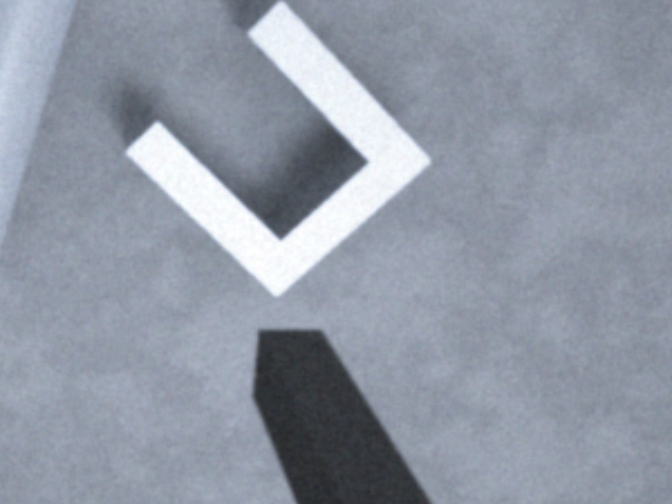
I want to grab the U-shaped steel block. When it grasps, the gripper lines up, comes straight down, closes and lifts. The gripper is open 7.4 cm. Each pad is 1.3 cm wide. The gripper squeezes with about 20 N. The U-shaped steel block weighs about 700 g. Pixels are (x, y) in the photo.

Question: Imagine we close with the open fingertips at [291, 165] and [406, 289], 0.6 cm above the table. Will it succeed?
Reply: Yes.
